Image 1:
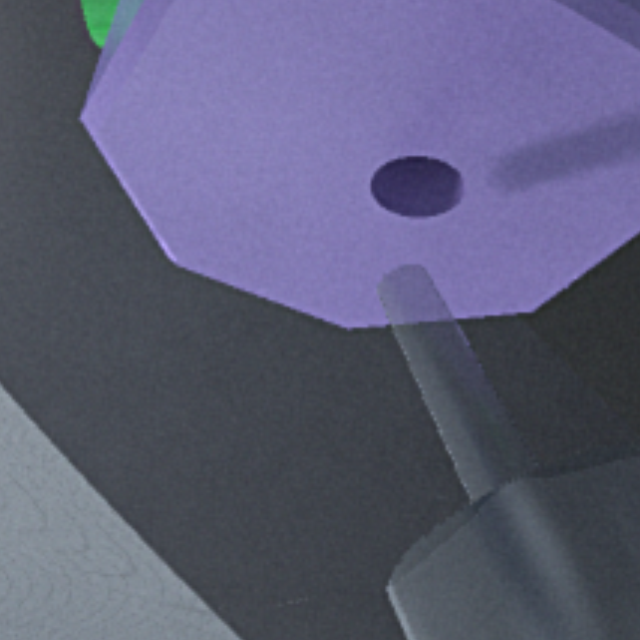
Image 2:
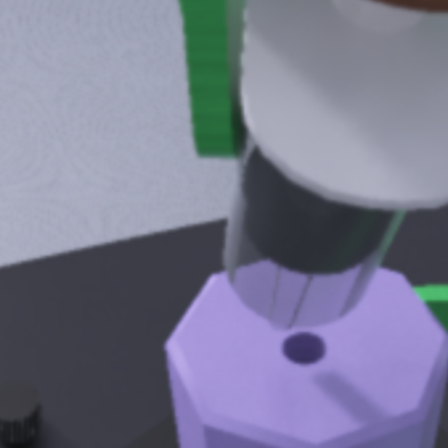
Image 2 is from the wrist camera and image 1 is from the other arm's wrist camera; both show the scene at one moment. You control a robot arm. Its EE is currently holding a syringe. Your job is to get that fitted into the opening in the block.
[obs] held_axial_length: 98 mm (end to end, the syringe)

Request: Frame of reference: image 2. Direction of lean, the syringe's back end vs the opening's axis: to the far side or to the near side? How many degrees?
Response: near side, 24°

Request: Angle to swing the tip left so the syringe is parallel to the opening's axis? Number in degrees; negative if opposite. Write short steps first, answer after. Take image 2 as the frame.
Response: Tip at [281, 318]
50 mm back along its center line: [325, 171]
If it were straight, that would be at [282, 63]
The difference has a component of 44.1 px right
At about 7.61 px/mm, that's 44.1 / 7.61 = 5.8 mm
Its back end leans asin(5.8 / 50) = 7° that way, so its tip points left
So: -7
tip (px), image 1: [402, 282]
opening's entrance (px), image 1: [417, 187]
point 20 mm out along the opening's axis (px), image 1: [409, 395]
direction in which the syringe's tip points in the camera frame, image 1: [-0.38, -0.73, 0.56]
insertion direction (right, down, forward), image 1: [0.03, -0.81, 0.58]
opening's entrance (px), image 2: [304, 348]
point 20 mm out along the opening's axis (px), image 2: [306, 264]
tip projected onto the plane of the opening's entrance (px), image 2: [281, 347]
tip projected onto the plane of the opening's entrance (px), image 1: [405, 216]

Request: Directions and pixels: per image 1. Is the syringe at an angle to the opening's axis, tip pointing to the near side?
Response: no
